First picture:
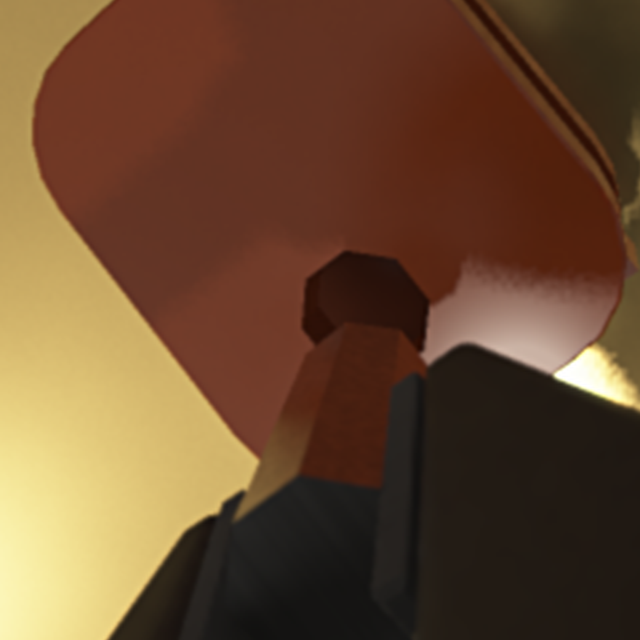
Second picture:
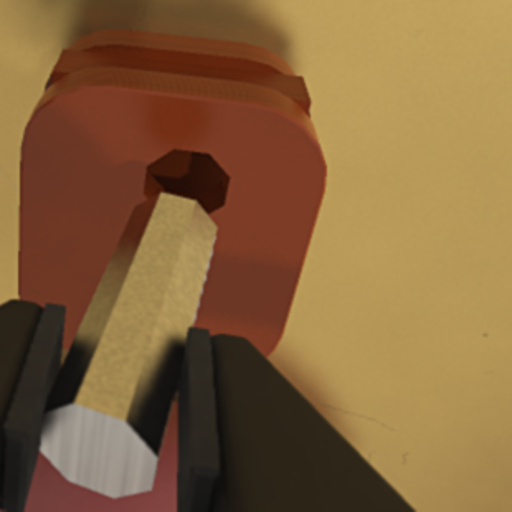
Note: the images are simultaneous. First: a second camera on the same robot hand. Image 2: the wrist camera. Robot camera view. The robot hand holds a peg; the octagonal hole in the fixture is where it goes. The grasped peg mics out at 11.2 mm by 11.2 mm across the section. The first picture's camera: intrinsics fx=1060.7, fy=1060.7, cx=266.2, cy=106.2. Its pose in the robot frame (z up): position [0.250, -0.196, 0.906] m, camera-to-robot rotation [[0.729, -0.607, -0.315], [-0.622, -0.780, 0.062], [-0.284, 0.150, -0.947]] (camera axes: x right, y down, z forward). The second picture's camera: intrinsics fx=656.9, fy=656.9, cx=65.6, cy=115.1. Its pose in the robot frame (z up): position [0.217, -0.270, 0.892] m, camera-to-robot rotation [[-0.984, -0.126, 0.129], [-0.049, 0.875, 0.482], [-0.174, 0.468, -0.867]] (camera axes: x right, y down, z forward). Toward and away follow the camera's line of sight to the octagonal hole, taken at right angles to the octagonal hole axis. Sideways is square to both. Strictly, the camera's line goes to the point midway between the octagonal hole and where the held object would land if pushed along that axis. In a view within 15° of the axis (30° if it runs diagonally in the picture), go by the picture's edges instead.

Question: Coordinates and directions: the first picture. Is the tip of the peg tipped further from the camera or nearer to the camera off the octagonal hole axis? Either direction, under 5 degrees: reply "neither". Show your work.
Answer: Tip at (366, 389)
30 mm back along its center line: (335, 542)
If it were straight, that would be at (270, 588)
The difference has a component of 69.0 px nearer to the camera
At about 14.47 px/mm, that's 69.0 / 14.47 = 4.8 mm
Its tail end leans asin(4.8 / 30) = 9° that way, so its tip points further from the camera
Answer: Further
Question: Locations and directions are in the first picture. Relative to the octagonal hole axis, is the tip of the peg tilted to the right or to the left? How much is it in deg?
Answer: 4 degrees left
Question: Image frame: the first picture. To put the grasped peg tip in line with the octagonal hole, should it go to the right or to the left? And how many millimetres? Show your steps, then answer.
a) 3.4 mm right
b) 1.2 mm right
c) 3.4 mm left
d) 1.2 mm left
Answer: Tip at (366, 389), octagonal hole at (364, 314)
Gap along the axis ≈ 15.4 mm
Pushed straight in, it lands at (396, 327)
Its miss has a component of 34.1 px to the right
Scale that way ≈ 10.03 px/mm
Offset = 34.1 / 10.03 = 3.4 mm
Answer: c
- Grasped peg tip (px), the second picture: (173, 230)
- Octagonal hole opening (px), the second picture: (185, 185)
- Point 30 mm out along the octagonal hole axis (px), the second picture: (181, 328)
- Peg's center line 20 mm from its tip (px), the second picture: (135, 336)
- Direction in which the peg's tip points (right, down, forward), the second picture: [0.34, -0.44, 0.83]
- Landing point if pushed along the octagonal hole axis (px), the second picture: (176, 168)
